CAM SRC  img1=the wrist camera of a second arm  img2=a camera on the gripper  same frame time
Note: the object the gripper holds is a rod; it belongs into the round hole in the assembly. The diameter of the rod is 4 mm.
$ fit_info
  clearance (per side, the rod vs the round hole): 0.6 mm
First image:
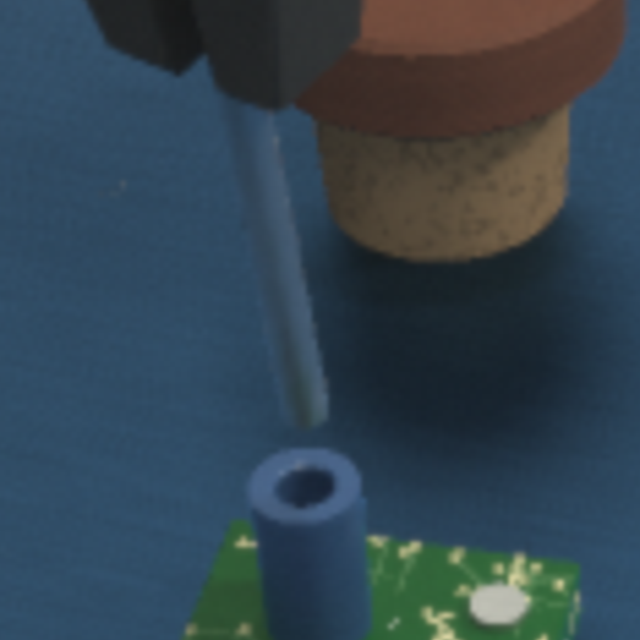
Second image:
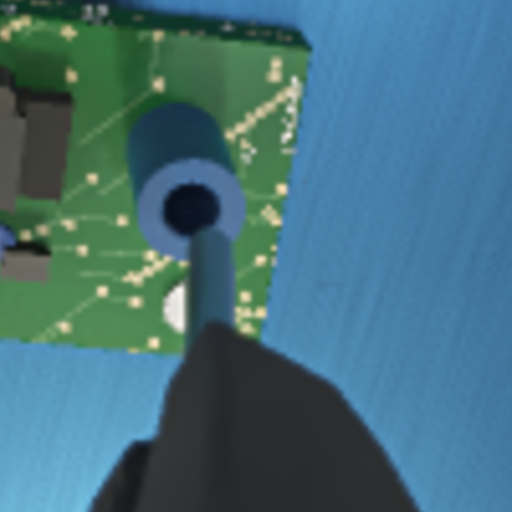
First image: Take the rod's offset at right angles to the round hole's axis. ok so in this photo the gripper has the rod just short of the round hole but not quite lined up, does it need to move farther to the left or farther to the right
farther to the left

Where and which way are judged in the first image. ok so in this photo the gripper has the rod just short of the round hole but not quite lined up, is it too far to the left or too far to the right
too far to the right

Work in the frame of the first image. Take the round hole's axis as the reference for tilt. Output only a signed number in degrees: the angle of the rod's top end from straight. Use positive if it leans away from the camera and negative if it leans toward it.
-5

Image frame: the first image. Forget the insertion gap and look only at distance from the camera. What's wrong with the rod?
Too far from the camera.

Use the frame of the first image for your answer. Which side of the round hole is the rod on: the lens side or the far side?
the far side

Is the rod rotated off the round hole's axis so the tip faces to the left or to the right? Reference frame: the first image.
Right

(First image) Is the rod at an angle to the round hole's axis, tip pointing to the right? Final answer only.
Yes

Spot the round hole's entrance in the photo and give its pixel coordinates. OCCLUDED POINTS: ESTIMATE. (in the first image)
(304, 484)

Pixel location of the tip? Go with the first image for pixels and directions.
(305, 411)

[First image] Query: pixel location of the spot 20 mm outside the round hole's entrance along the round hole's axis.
(282, 301)

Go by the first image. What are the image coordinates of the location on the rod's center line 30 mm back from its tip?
(249, 137)

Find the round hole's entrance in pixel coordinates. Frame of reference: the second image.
(191, 211)

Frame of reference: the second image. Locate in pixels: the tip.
(210, 250)

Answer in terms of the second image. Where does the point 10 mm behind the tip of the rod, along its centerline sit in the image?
(210, 292)

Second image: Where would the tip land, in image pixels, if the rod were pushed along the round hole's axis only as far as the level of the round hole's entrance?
(201, 218)

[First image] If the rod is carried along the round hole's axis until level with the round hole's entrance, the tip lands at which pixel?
(313, 478)
